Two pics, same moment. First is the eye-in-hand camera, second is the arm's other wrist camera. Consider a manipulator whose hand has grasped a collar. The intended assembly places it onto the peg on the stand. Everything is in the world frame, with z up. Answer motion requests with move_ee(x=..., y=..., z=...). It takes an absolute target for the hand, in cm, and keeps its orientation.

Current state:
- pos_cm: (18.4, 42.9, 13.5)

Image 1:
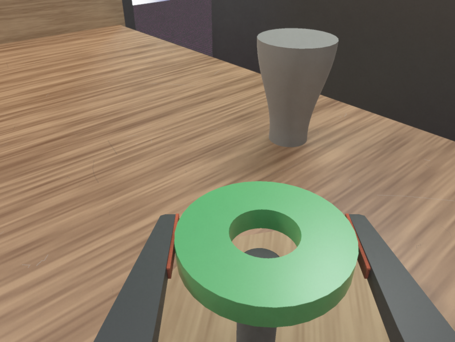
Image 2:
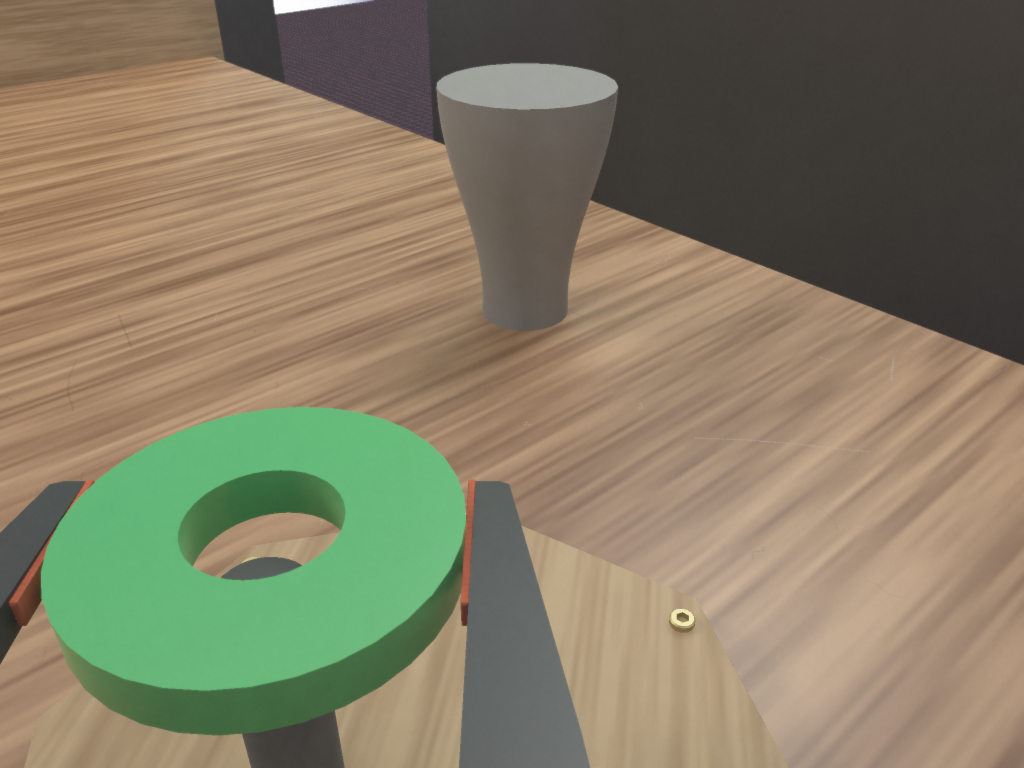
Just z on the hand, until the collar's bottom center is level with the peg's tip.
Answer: move_ee(x=18.4, y=42.9, z=13.4)
